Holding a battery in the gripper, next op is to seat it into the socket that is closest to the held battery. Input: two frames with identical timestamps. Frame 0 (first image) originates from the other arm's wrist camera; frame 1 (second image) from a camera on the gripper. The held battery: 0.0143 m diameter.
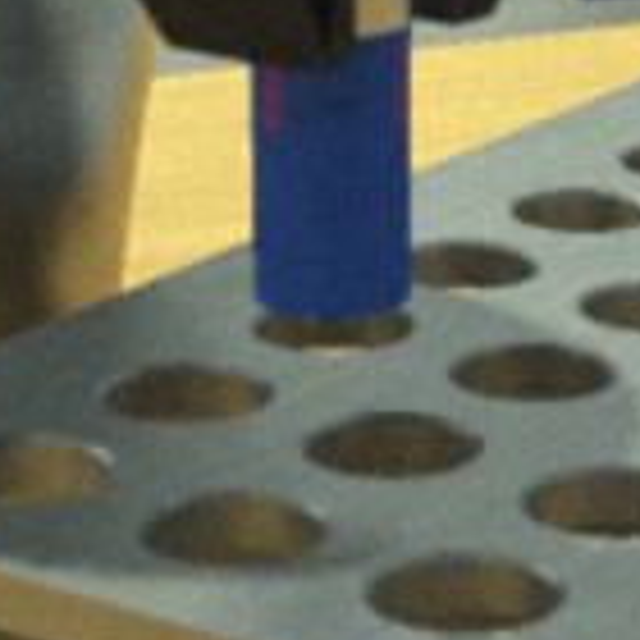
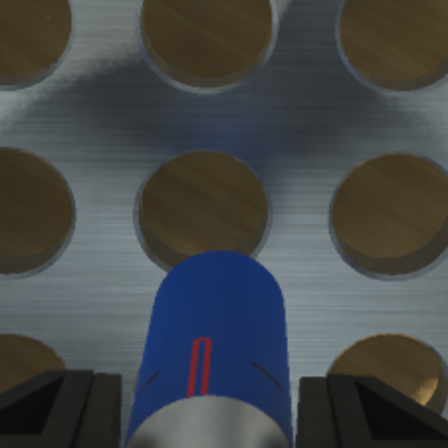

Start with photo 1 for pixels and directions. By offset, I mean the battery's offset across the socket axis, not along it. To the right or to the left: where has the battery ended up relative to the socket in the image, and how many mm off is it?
To the left, 5.3 mm
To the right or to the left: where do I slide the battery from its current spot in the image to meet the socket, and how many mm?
To the right, 5.3 mm
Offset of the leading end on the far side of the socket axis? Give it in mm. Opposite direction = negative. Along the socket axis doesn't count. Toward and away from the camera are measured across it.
0.9
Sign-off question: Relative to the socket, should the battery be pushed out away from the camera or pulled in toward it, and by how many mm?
In toward the camera, 0.9 mm
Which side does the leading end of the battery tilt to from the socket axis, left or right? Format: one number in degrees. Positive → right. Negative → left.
0
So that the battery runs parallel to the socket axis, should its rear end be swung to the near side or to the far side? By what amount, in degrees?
Near side, 1°
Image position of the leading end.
(332, 297)
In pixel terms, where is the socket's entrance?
(391, 444)
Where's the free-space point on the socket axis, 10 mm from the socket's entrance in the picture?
(392, 341)
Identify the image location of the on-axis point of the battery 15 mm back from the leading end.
(330, 137)
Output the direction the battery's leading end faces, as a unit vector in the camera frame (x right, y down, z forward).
[-0.01, 0.94, 0.34]
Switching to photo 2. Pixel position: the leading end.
(219, 310)
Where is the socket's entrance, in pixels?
(203, 215)
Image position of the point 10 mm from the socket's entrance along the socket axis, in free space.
(199, 252)
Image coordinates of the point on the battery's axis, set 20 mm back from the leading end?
(211, 430)
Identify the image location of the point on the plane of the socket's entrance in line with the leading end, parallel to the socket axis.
(221, 253)
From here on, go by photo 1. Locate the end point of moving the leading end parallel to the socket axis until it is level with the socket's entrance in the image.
(333, 441)
